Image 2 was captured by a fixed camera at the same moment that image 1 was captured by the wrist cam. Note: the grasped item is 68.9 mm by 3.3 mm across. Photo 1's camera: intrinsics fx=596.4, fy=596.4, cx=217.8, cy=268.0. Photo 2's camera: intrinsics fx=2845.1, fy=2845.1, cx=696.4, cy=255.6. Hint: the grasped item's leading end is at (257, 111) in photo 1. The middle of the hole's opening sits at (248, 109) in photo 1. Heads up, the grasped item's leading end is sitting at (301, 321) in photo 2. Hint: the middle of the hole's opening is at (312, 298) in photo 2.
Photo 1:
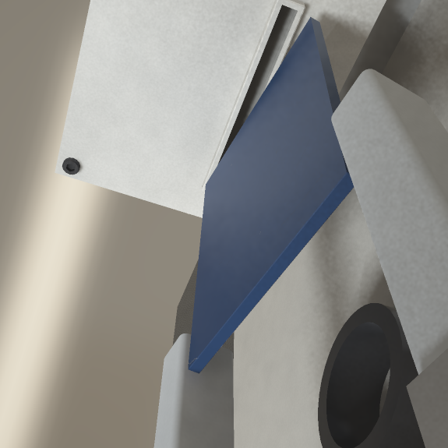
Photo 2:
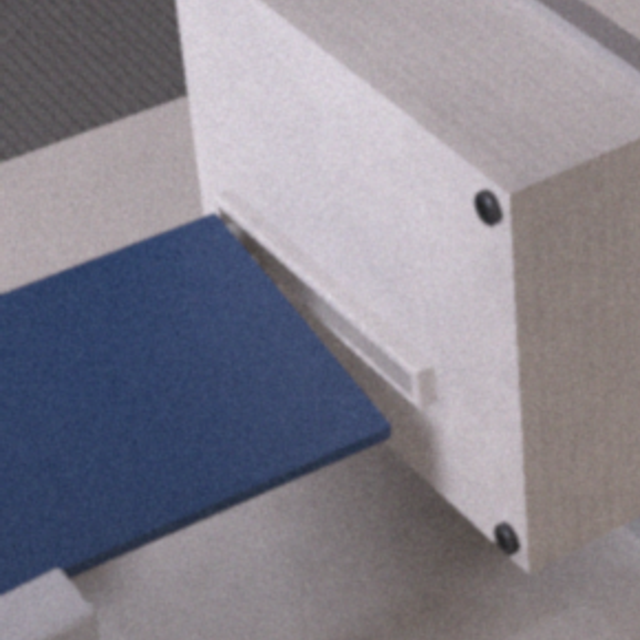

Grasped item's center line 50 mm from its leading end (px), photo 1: (259, 194)
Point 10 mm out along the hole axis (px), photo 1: (248, 122)
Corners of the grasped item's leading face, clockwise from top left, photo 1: (310, 16), (319, 22), (213, 187), (205, 184)
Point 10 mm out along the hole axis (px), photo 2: (268, 317)
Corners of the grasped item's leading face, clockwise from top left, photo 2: (215, 211), (392, 425), (392, 437), (215, 223)
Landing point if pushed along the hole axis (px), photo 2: (319, 313)
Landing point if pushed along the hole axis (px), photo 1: (256, 105)
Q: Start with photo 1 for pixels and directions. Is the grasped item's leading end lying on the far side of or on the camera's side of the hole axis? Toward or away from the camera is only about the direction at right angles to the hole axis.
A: Camera's side
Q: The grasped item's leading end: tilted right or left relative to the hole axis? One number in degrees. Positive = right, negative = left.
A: 1
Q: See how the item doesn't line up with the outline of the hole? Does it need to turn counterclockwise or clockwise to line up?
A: counterclockwise
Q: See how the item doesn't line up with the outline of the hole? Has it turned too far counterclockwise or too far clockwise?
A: clockwise
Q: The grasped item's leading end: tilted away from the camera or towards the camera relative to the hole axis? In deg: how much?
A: Towards, 2°
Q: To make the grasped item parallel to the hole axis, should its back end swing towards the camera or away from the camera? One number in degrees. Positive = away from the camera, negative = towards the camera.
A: -2
